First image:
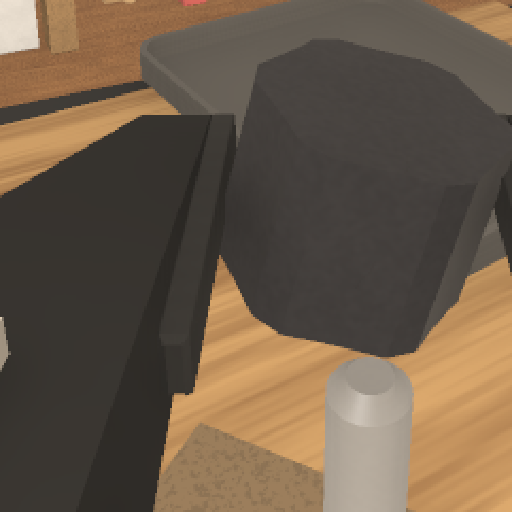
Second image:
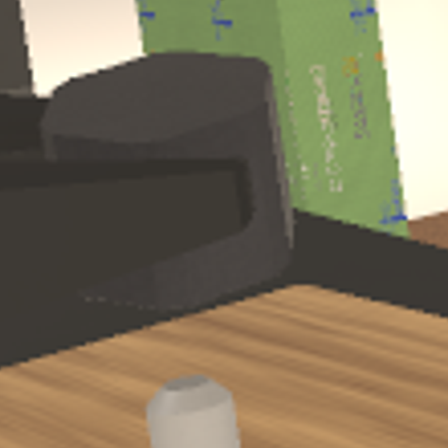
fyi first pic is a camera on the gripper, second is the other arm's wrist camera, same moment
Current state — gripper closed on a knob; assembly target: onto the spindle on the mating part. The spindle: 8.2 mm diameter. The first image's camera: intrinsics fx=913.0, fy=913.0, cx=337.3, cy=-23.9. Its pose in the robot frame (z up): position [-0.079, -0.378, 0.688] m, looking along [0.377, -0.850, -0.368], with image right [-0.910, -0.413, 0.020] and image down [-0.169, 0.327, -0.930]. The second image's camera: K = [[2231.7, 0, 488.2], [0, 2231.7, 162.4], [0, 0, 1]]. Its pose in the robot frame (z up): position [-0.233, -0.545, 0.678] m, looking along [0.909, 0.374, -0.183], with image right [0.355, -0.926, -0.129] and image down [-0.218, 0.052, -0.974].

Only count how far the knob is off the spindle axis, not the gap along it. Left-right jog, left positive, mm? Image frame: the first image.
-3.4 mm

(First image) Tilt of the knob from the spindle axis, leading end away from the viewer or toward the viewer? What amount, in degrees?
1 degree toward

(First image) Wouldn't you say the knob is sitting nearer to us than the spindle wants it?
No

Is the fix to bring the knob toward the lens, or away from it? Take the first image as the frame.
Toward the lens, 1.3 mm.

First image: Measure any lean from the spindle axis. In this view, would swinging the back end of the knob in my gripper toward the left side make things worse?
No
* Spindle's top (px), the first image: (370, 375)
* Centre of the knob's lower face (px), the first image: (336, 264)
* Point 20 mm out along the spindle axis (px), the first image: (378, 192)
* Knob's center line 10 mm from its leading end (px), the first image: (365, 171)
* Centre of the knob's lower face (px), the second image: (185, 256)
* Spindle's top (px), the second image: (185, 382)
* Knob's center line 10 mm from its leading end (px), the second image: (168, 160)
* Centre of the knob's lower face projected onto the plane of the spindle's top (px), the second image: (203, 371)
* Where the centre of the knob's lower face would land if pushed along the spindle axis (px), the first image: (333, 362)
